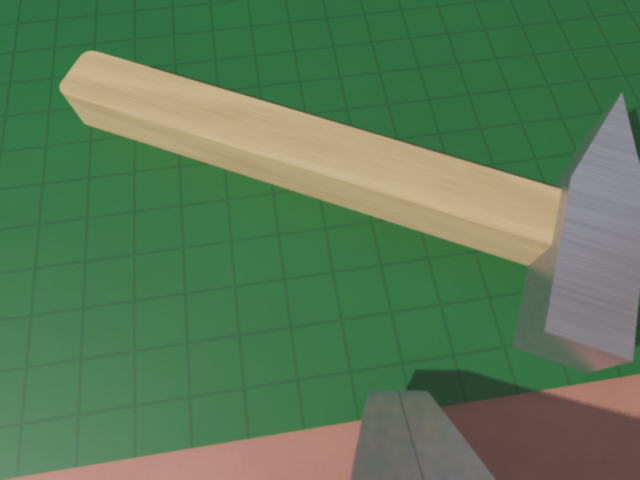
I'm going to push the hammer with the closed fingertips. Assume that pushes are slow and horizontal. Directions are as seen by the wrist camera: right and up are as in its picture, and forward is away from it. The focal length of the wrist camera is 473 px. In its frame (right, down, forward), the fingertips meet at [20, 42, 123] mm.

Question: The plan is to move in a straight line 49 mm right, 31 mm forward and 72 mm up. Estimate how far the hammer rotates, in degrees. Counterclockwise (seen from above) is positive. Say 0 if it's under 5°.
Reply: -47
